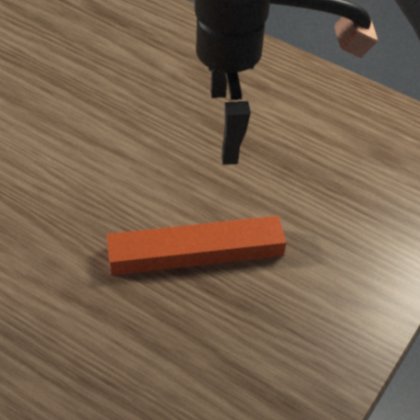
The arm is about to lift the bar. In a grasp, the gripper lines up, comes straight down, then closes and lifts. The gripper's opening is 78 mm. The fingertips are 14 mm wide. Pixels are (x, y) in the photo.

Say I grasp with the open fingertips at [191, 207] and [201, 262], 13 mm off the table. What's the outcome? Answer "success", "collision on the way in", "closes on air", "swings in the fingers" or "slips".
success
